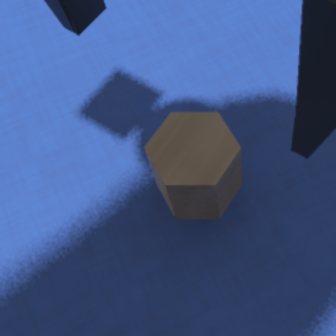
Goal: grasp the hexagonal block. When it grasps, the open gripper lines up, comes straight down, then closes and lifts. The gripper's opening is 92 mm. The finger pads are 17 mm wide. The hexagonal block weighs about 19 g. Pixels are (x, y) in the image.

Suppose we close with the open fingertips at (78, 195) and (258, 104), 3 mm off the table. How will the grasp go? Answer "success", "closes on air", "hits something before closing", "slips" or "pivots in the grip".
slips
